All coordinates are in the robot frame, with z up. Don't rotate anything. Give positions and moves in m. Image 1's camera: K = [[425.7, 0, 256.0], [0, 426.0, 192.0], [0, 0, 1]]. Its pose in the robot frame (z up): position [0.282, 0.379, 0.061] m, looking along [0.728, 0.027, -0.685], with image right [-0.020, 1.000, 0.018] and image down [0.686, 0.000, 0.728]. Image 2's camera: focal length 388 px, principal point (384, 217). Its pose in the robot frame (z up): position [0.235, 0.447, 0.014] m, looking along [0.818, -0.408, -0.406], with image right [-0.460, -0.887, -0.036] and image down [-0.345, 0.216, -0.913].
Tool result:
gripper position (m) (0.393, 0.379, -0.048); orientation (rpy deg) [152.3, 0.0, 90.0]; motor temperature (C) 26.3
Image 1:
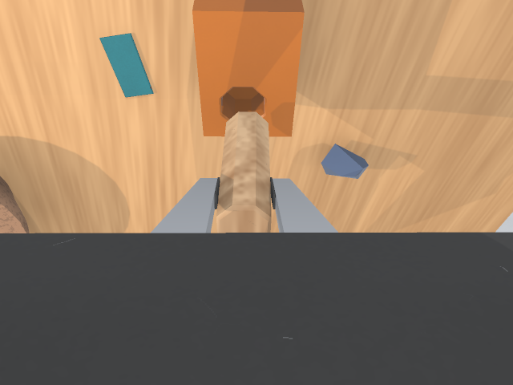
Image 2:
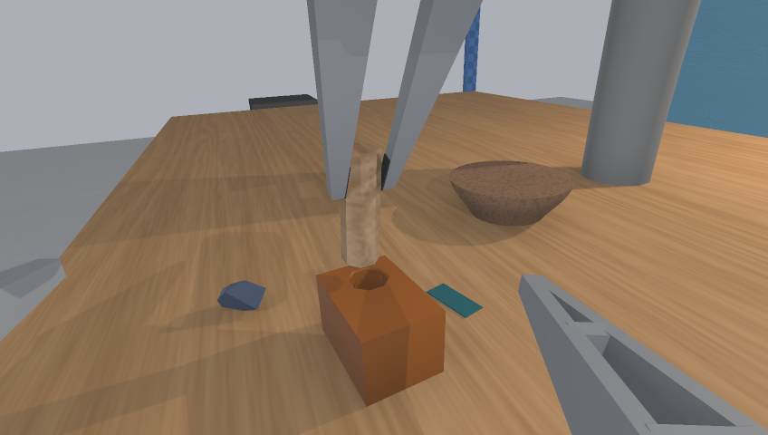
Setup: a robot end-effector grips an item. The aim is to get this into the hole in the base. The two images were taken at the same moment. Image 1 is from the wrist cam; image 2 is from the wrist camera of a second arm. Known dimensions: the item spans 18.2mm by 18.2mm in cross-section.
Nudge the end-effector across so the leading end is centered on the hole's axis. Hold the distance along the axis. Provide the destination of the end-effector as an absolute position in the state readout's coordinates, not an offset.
(0.389, 0.377, -0.048)
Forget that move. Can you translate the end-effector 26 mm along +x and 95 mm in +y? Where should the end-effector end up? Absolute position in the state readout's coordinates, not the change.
(0.419, 0.474, -0.048)
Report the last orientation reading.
[152.3, 0.0, 90.0]
